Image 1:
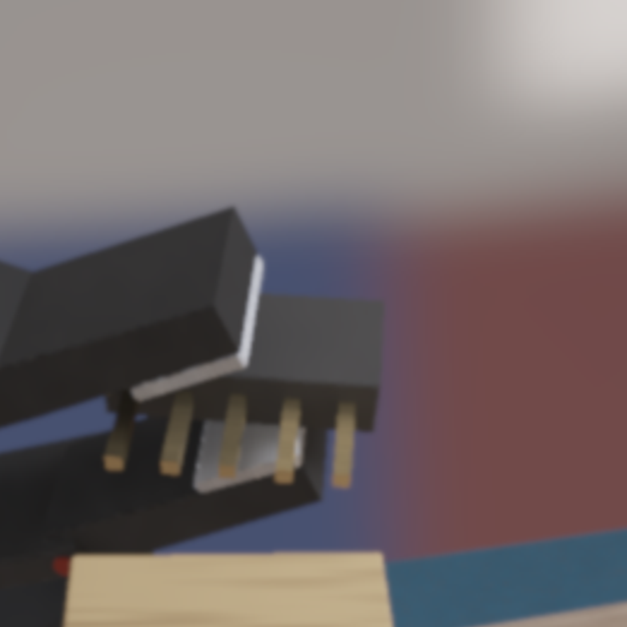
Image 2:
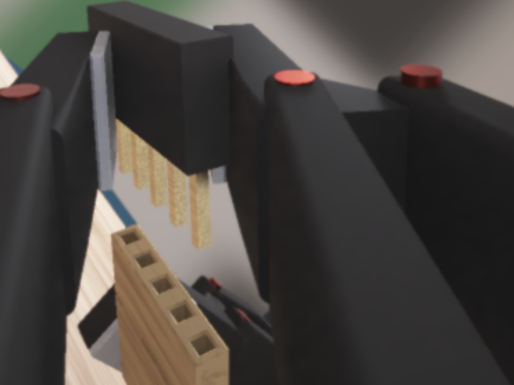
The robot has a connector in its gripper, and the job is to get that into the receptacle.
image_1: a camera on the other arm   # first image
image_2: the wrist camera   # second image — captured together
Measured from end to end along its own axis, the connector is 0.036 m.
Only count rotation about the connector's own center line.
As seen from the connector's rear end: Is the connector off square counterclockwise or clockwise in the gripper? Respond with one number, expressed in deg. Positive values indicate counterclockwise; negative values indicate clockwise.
25.2

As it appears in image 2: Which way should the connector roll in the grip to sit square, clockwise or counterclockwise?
Clockwise
